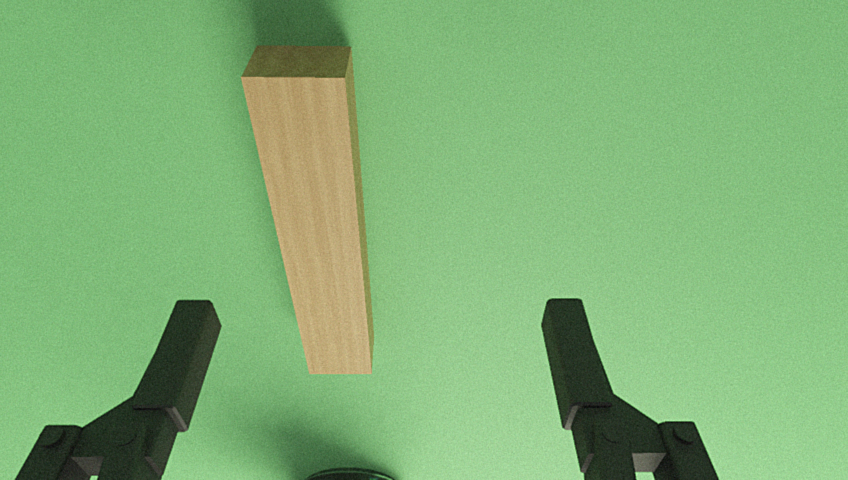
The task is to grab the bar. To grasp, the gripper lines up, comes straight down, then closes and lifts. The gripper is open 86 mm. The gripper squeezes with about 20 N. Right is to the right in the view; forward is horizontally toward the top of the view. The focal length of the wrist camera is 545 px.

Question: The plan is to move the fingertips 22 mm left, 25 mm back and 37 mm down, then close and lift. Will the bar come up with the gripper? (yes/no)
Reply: no

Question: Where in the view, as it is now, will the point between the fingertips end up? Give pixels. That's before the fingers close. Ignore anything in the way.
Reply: (327, 275)
